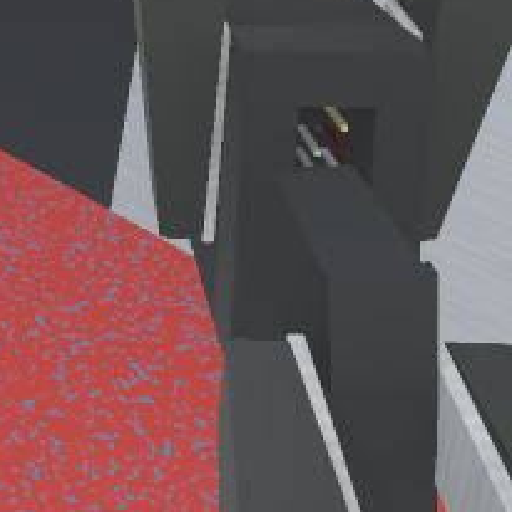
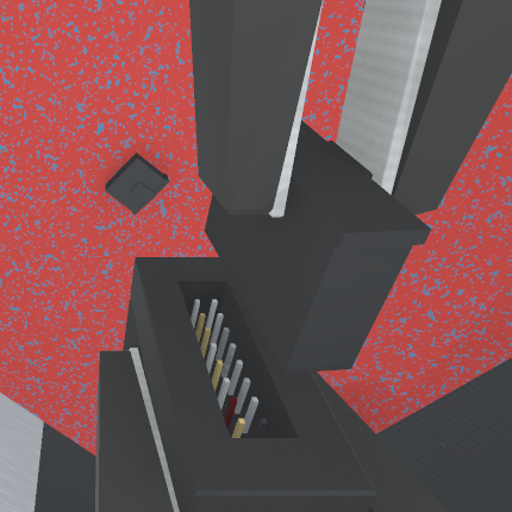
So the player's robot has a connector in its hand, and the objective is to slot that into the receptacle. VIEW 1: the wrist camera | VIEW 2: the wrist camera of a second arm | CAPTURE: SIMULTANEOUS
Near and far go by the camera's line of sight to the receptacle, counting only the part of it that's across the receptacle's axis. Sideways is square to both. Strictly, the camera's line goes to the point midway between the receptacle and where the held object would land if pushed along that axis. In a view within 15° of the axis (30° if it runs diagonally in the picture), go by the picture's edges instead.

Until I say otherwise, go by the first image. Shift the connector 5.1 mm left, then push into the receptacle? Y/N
No. That move goes the wrong way. Turn the connector 4 degrees clockwise, as seen from its tail end. Move the connector 5.1 mm right. Then push it straight in.
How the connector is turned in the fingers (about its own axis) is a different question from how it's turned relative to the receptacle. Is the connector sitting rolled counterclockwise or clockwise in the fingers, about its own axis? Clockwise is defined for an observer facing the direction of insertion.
counterclockwise
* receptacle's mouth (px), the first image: (330, 220)
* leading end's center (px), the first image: (311, 283)
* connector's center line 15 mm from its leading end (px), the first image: (354, 372)
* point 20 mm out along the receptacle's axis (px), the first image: (389, 320)
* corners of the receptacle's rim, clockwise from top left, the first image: (298, 107), (376, 108), (360, 328), (286, 327)
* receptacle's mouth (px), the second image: (228, 347)
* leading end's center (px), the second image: (265, 290)
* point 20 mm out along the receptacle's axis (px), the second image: (258, 247)
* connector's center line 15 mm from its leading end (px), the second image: (291, 209)
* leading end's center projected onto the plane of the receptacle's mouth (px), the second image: (251, 333)
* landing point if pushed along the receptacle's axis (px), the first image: (290, 239)
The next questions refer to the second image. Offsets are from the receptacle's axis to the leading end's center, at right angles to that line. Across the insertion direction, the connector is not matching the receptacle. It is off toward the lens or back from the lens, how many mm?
Back from the lens, 4.5 mm.
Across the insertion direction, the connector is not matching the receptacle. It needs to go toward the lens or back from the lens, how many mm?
Toward the lens, 4.5 mm.
